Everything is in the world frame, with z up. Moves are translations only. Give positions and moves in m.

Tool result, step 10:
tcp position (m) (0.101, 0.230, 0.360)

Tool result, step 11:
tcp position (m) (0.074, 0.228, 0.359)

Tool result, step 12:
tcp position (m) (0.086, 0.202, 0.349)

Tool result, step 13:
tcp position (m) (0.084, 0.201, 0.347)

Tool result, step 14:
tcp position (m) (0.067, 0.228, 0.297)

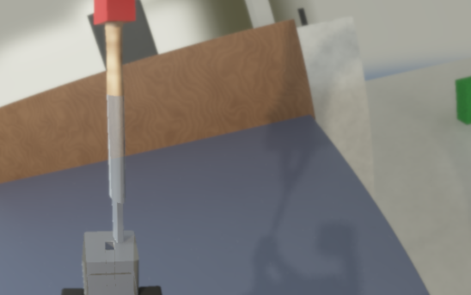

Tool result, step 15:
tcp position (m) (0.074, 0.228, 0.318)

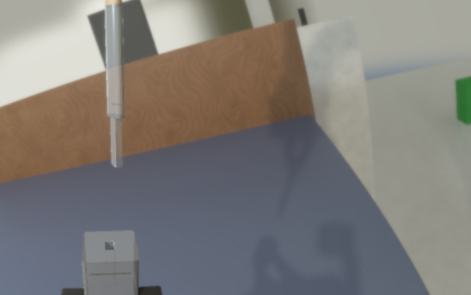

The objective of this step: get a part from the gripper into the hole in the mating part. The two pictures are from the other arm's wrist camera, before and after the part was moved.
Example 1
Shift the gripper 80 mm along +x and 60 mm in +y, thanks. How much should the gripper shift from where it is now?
(0.080, 0.060, 0.000)
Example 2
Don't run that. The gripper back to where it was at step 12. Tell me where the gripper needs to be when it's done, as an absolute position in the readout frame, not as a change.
(0.086, 0.202, 0.349)
